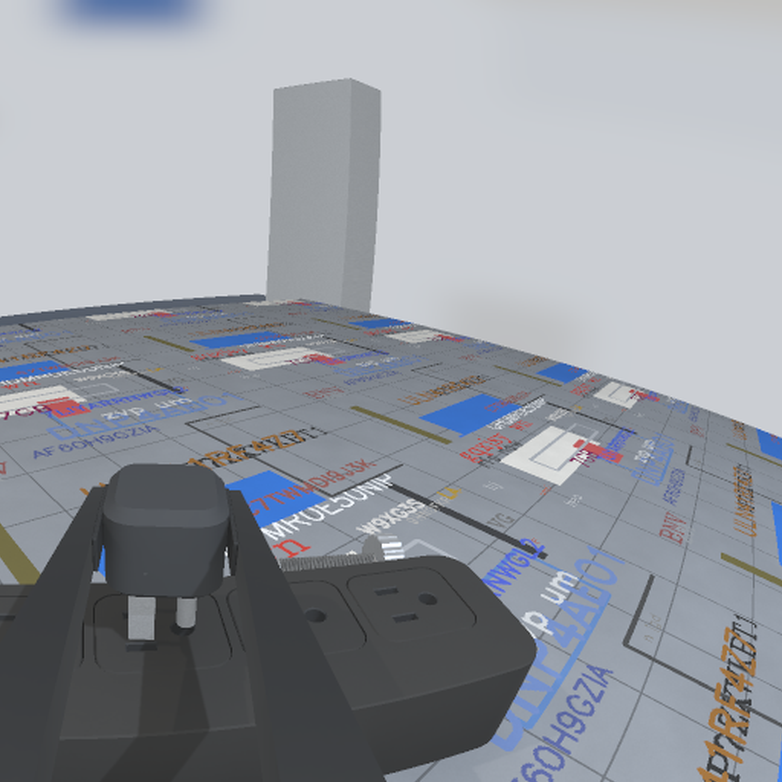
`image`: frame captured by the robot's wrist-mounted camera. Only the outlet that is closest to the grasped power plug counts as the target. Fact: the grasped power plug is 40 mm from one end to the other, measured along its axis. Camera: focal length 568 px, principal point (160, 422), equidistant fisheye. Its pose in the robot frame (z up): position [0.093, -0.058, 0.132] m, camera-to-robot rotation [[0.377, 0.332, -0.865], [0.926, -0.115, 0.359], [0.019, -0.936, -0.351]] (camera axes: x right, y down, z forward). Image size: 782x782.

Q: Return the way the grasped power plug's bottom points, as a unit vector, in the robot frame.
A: [0.00, 0.00, -1.00]
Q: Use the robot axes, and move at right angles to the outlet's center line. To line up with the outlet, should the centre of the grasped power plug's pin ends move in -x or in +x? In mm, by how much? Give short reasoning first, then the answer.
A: Move right ≈ -0.7 mm, along [0.39, 0.92, 0.00]
Move away from the camera ≈ -1.1 mm, along [-0.92, 0.39, 0.00]
x: -0.7 × 0.39 + -1.1 × -0.92 = 0.7 mm
So: 0.7 mm +x
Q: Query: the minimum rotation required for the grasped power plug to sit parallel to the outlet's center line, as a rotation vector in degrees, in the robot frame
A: [0, 0, 0]
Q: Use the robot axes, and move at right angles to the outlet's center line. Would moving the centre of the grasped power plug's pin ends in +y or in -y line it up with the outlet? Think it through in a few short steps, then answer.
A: Move right ≈ -0.7 mm, along [0.39, 0.92, 0.00]
Move away from the camera ≈ -1.1 mm, along [-0.92, 0.39, 0.00]
y: -0.7 × 0.92 + -1.1 × 0.39 = -1.1 mm
So: -y
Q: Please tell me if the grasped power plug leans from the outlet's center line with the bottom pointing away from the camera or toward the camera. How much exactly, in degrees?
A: 0°
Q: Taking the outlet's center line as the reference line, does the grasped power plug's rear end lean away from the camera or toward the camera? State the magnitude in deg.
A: 0°
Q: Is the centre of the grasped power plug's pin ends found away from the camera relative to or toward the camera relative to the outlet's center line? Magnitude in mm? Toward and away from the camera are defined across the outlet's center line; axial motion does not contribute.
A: 1.1 mm away
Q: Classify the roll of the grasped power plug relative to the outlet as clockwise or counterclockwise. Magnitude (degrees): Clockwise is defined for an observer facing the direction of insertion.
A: 8° clockwise
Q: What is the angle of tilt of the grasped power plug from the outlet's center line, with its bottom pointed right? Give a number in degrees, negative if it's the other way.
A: 0
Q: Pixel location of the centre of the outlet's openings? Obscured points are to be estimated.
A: (159, 628)
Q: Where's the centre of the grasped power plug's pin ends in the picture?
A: (162, 622)
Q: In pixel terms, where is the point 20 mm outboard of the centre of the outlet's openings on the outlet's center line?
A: (161, 566)
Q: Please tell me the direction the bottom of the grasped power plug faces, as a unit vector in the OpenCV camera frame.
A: [-0.02, 0.94, 0.35]
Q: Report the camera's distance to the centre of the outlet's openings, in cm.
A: 14.8 cm
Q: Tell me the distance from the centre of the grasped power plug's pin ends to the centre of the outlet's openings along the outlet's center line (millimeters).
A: 1.2
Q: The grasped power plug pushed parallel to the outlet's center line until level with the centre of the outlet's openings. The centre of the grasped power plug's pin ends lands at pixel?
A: (162, 626)
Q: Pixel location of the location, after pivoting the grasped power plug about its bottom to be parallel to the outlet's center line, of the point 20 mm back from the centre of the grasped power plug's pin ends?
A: (164, 559)
